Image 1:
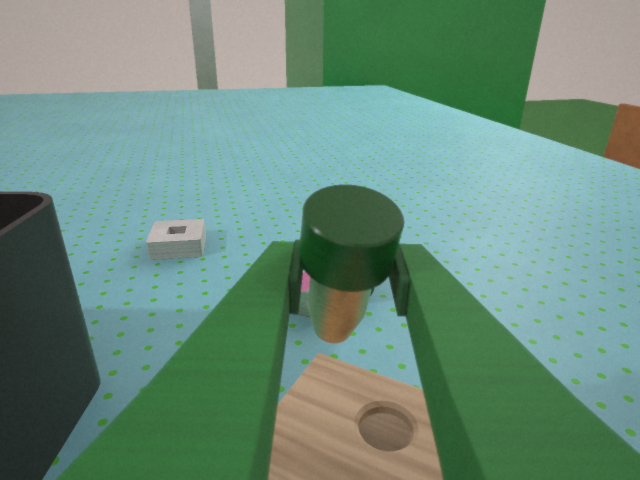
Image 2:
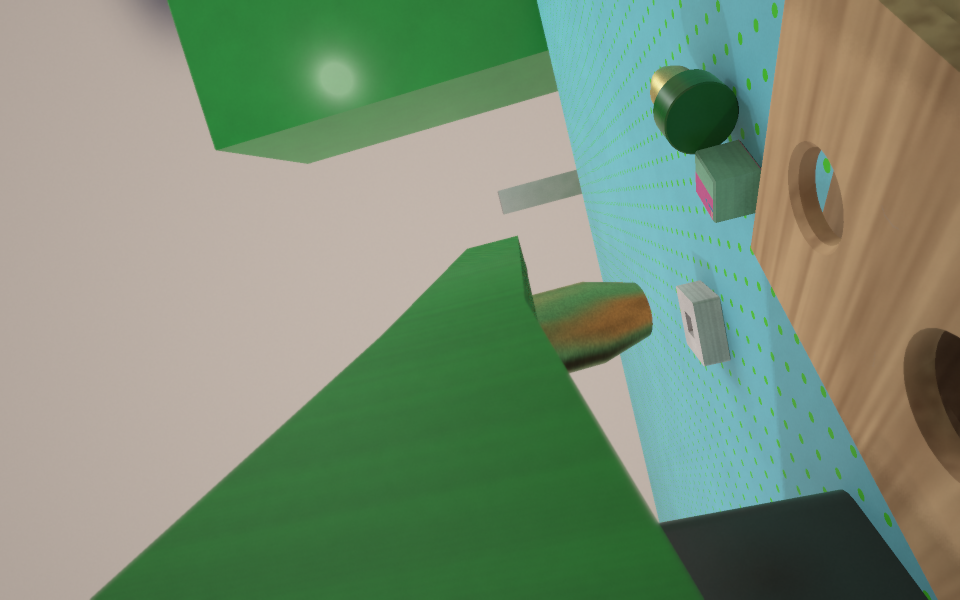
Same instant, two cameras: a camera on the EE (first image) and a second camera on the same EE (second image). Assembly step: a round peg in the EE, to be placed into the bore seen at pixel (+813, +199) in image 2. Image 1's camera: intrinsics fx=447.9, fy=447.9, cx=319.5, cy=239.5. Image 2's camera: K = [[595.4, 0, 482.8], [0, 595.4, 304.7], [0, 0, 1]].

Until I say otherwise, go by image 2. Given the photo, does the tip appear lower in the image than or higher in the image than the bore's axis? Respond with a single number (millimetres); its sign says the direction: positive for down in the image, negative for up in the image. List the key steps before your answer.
Tip at (639, 309), bore at (813, 199)
Gap along the axis ≈ 30.2 mm
Pushed straight in, it lands at (798, 272)
Its miss has a component of 67.4 px down in the image
Scale that way ≈ 5.62 px/mm
Offset = 67.4 / 5.62 = 12.0 mm
Answer: +12.0
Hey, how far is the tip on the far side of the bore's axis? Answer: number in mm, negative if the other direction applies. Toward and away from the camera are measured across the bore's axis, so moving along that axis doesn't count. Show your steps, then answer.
Image 2: tip at (639, 309), bore at (813, 199)
Image 1: tip at (332, 327), bore at (386, 424)
Let g be the gap along the axis, d the offset away from image 2's camera, and s the offset downward in image 2
s ≈ 12.0 mm
In image 2 it looks 33.0 mm out along the axis: 0.93 g + 0.38 d - 0.02 s = 33.0
In image 1 it looks -18.1 mm across the axis (right is positive): -0.6 d - 0.8 s = -18.1
Solving: g = 30.0 mm, d = 14.2 mm
Answer: +14.2
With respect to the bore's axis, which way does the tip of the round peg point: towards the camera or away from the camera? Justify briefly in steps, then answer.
If it were straight, the round peg would be seen about 84° from end-on
It's seen about 69° from end-on
Its rear end leans 84 - 69 = 15° towards the camera, so its tip points away from the camera
Answer: Away
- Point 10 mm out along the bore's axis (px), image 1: (388, 400)
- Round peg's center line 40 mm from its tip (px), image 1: (352, 218)
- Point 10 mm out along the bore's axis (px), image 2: (751, 214)
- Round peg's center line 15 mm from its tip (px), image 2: (567, 329)
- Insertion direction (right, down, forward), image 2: [0.96, -0.24, -0.14]
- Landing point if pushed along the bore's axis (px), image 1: (330, 404)
